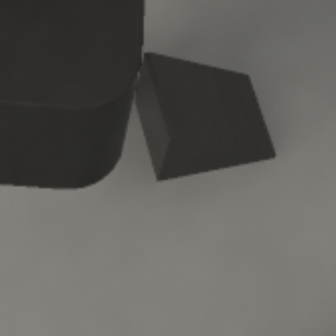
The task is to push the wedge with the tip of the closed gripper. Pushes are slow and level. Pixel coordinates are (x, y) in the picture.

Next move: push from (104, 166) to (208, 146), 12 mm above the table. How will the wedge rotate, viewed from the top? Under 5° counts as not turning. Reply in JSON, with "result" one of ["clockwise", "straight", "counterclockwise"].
{"result": "counterclockwise"}
